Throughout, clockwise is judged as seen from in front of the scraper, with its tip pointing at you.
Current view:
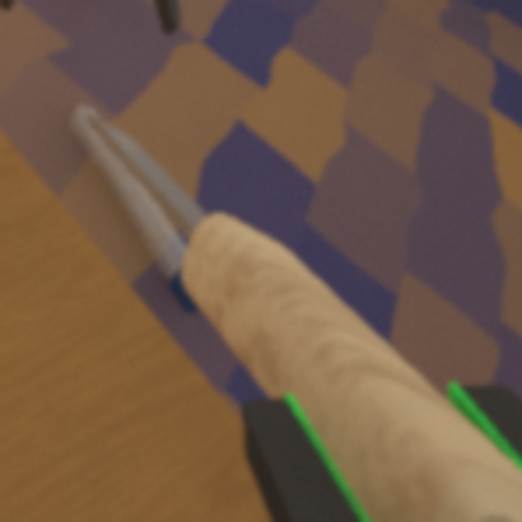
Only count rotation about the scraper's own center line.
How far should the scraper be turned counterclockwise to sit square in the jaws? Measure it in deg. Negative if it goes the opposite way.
-31
